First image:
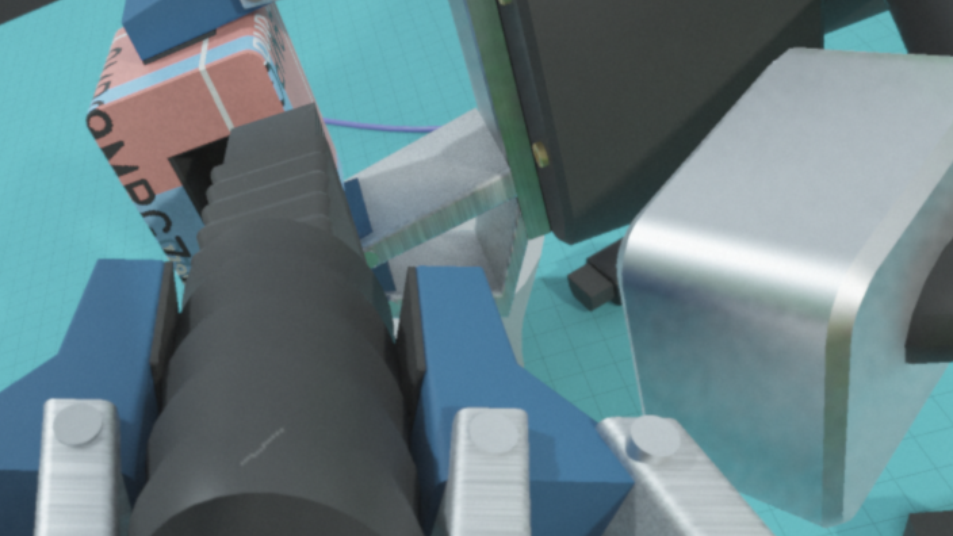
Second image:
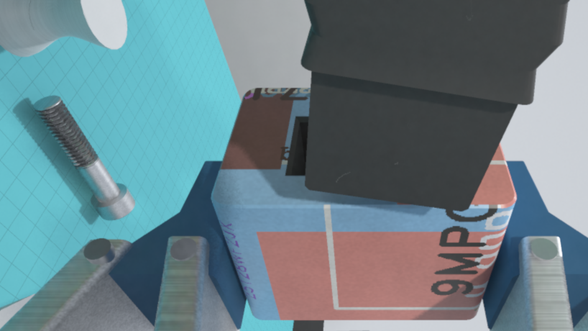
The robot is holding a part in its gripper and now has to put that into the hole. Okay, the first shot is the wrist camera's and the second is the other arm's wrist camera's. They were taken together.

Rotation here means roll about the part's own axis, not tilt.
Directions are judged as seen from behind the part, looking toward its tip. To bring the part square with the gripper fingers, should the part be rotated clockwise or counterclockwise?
clockwise
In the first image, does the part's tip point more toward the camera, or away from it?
away
